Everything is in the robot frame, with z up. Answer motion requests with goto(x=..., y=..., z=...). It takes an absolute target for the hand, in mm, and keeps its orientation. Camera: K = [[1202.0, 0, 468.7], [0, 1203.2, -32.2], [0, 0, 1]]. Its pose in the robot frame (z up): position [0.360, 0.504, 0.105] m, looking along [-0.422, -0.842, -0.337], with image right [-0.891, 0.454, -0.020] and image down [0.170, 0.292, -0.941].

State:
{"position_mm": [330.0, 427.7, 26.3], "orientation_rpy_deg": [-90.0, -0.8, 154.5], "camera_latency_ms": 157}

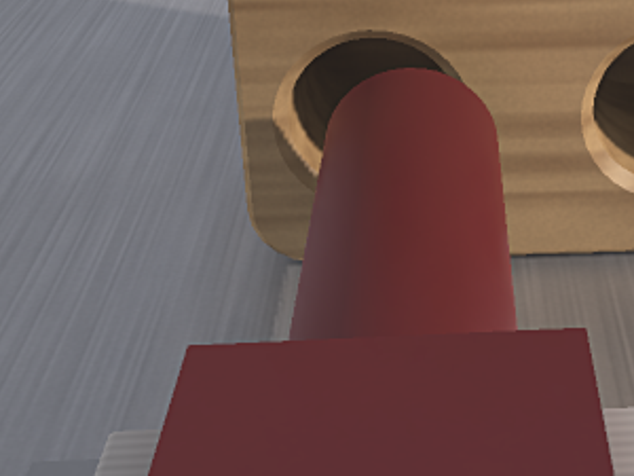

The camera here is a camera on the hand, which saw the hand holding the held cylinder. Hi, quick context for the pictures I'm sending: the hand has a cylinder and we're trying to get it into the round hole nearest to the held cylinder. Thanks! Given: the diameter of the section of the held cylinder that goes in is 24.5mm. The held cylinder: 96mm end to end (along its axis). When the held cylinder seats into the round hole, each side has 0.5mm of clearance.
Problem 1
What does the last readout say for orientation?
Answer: [-90.0, -0.8, 154.5]

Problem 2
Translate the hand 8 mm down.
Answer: goto(x=330.0, y=427.7, z=18.3)

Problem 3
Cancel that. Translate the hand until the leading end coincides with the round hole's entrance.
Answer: goto(x=332.0, y=418.4, z=26.5)
